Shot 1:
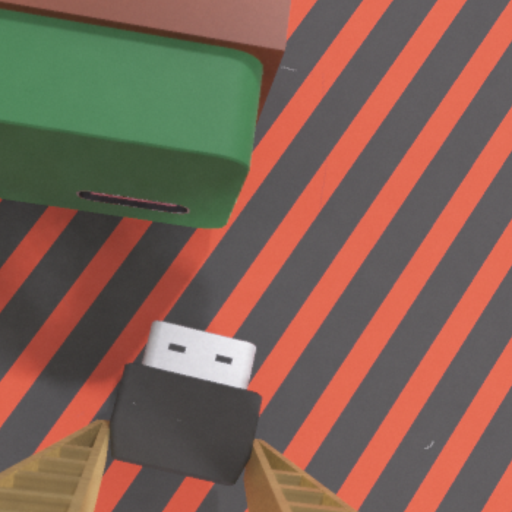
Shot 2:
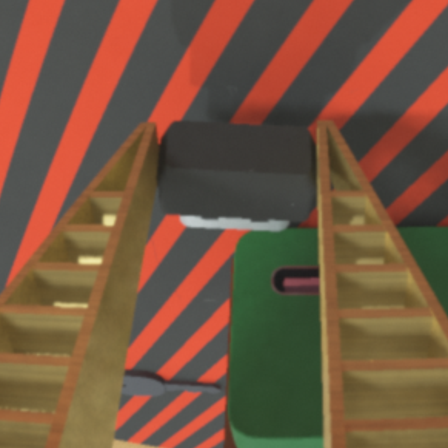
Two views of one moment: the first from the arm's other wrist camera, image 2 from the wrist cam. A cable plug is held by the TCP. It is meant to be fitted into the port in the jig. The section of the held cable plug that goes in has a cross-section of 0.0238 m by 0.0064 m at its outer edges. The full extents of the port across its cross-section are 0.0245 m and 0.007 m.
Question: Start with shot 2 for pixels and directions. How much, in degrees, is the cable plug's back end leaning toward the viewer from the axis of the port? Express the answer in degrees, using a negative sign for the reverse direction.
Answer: 9
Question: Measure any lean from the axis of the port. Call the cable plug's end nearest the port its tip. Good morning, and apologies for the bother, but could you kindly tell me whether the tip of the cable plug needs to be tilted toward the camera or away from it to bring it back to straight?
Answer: Toward
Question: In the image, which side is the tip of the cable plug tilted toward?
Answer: Left
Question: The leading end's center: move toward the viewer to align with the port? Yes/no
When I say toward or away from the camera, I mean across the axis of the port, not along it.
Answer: Yes
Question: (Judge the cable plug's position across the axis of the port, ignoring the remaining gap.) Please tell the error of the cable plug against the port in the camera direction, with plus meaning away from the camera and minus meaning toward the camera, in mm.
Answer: +2.1 mm
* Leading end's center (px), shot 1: (204, 335)
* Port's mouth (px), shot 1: (133, 202)
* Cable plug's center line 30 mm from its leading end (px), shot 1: (173, 468)
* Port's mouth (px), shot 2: (323, 280)
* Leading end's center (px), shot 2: (234, 215)
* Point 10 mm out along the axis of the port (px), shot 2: (324, 259)
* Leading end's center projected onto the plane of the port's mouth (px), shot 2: (242, 276)
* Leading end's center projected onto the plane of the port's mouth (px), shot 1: (219, 216)
